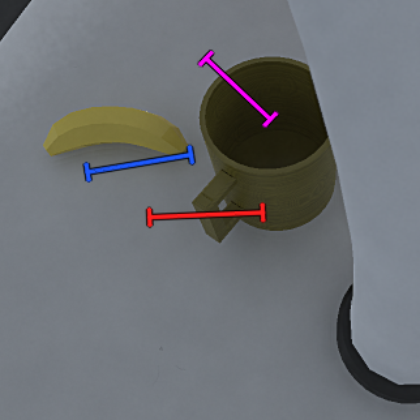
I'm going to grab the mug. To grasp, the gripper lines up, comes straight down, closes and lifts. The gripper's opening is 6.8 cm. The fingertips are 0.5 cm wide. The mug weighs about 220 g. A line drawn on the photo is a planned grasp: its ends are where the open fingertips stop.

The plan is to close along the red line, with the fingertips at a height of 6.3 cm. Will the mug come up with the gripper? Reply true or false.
false
